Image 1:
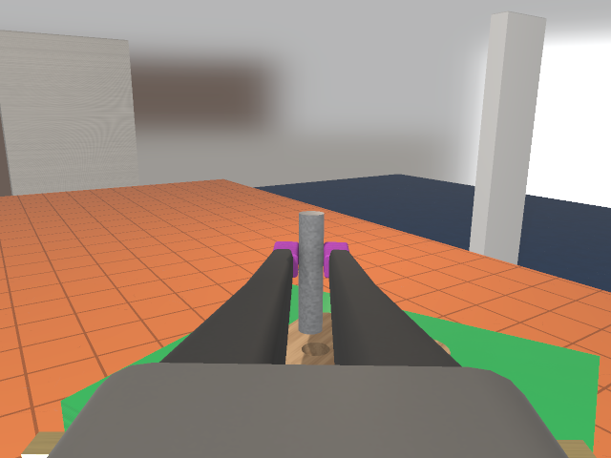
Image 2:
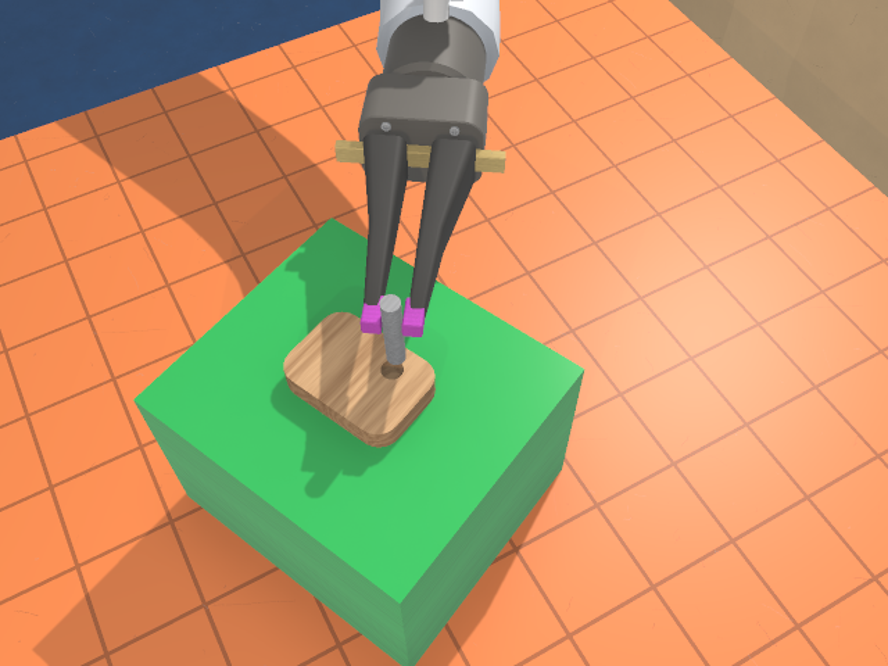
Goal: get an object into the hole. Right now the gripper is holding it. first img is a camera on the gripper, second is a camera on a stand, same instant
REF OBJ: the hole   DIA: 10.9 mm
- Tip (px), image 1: (310, 329)
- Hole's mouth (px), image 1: (315, 349)
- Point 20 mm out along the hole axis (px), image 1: (316, 300)
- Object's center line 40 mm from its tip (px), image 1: (311, 225)
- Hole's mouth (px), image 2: (392, 369)
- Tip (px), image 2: (396, 356)
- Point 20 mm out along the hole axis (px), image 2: (389, 346)
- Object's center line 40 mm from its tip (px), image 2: (391, 309)
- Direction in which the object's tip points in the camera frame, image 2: [0.01, 0.53, 0.85]
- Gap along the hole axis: 9.0 mm
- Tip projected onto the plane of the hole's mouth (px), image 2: (397, 366)
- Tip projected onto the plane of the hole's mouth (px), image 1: (310, 351)
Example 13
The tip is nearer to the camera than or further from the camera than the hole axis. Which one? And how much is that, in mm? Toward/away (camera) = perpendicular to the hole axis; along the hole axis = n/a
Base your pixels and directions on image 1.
Nearer, 1.8 mm
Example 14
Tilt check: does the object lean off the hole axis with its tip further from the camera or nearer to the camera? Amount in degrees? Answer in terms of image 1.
Nearer, 2°
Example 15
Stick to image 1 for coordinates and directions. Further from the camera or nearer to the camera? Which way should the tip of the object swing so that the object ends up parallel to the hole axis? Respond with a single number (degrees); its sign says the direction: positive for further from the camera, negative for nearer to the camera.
2
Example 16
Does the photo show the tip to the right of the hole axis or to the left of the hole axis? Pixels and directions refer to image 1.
Left
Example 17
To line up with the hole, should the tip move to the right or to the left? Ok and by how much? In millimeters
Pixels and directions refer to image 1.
Right, 2.1 mm
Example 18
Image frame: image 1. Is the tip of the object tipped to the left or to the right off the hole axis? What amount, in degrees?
0°
